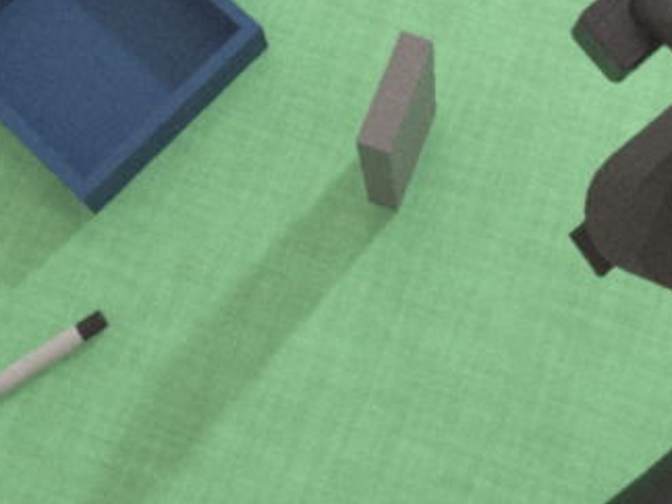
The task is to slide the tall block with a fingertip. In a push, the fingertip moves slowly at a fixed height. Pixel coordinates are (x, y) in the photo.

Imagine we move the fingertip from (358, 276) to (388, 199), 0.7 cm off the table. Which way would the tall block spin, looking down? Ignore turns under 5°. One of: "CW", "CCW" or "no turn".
no turn
